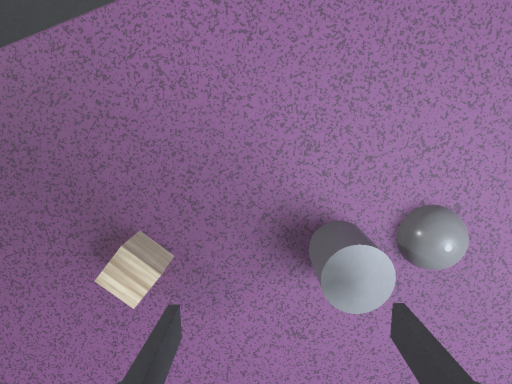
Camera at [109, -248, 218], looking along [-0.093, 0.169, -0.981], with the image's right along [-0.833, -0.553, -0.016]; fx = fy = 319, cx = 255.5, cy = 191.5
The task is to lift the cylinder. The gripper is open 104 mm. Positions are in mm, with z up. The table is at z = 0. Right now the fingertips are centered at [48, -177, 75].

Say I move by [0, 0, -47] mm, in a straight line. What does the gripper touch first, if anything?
The cylinder
